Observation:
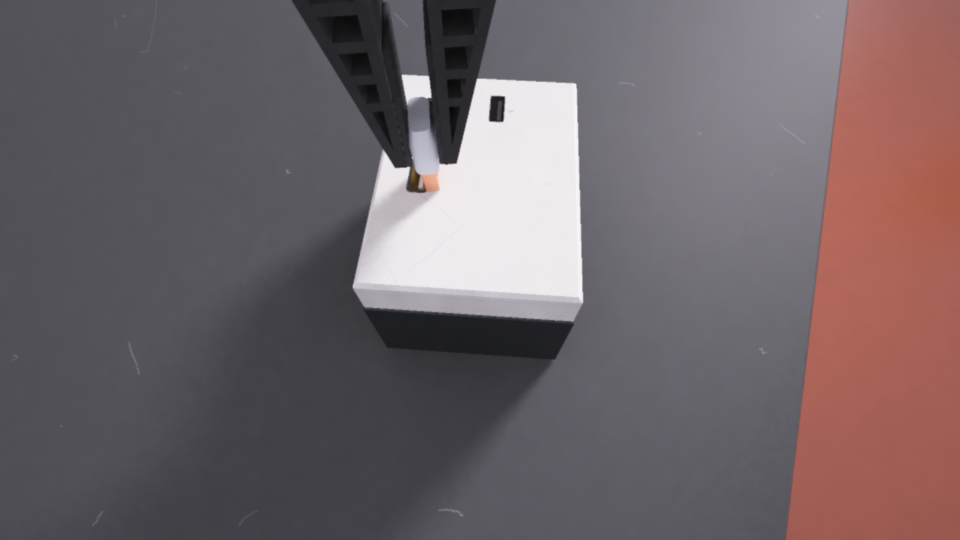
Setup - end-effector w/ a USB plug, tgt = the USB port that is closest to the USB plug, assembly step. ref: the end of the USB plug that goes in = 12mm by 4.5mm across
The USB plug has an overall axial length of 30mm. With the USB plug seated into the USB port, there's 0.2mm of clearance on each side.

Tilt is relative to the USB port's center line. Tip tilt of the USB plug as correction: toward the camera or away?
As correction, the tip should be tilted 5.2° toward the camera.

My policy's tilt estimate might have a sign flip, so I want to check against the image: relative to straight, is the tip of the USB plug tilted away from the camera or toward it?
The tip is tilted away from the camera.

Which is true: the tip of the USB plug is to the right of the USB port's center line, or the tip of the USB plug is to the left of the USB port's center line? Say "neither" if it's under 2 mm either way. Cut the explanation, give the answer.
right

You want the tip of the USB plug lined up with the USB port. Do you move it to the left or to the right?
left

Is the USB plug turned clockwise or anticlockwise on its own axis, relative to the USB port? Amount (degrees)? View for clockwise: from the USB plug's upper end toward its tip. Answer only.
anticlockwise, 9.5 degrees

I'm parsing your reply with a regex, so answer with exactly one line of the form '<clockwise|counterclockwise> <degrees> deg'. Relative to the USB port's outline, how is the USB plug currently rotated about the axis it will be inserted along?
counterclockwise 9.5 deg

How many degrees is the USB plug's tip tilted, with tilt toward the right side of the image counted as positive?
2.2°

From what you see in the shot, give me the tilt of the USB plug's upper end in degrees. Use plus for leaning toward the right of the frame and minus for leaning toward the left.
-2.2°

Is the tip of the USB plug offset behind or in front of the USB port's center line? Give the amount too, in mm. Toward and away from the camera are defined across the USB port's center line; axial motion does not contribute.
in front, 2.0 mm

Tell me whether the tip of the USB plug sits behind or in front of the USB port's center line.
in front
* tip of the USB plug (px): (432, 176)
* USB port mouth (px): (419, 174)
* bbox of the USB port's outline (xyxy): [409, 159, 429, 190]
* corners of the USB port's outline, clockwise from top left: (414, 159), (429, 160), (424, 190), (409, 189)
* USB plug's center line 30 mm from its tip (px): (418, 114)
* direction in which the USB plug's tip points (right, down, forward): [0.02, 0.36, 0.93]
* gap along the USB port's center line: 0.7 mm
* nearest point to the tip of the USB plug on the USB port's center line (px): (419, 173)
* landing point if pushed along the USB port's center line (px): (432, 177)
